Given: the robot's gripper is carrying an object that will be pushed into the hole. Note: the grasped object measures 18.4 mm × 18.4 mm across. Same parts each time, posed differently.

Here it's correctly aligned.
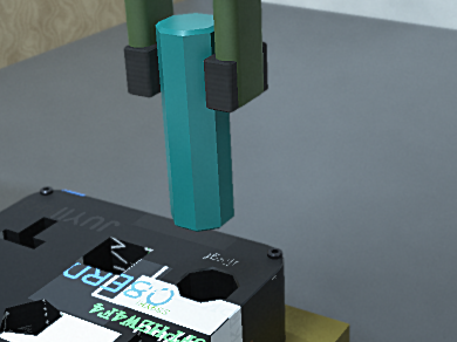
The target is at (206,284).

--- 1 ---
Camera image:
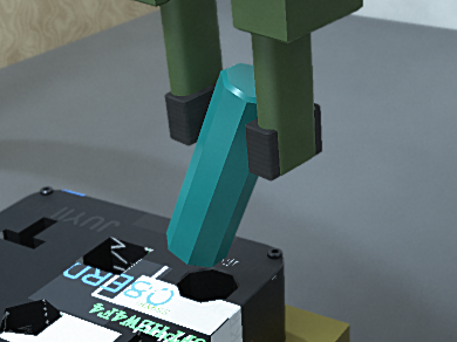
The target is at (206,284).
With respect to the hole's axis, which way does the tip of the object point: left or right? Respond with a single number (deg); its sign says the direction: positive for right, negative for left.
-18

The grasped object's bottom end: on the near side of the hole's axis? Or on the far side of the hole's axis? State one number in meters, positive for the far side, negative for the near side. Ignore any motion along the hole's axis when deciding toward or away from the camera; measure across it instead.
-0.0040

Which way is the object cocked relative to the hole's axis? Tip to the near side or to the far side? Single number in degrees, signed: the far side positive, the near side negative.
13
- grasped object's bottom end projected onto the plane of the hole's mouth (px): (198,291)

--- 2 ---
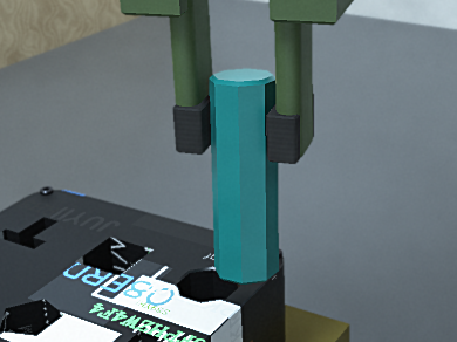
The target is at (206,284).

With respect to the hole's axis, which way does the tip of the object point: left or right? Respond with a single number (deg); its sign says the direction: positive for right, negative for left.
-1

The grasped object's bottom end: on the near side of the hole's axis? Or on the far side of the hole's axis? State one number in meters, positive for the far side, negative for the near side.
-0.0071

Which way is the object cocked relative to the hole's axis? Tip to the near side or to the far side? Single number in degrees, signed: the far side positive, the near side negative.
-7
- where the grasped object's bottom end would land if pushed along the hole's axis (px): (247,294)

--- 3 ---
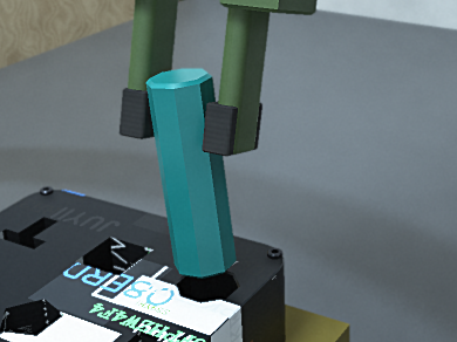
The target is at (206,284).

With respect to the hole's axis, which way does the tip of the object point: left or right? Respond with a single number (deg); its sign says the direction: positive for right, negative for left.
4

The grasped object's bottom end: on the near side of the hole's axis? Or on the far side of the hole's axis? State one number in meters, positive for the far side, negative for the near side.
0.0000

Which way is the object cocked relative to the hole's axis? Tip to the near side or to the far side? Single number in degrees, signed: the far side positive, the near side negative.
-5
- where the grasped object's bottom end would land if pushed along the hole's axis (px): (206,284)

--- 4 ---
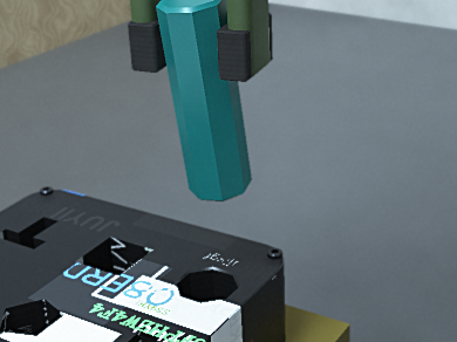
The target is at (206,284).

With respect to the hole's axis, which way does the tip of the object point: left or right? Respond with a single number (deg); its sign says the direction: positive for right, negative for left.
5

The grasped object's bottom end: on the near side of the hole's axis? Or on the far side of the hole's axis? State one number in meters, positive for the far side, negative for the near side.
0.0084

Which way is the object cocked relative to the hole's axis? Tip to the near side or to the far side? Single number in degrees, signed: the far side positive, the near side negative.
3
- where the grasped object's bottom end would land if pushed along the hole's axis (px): (225,269)
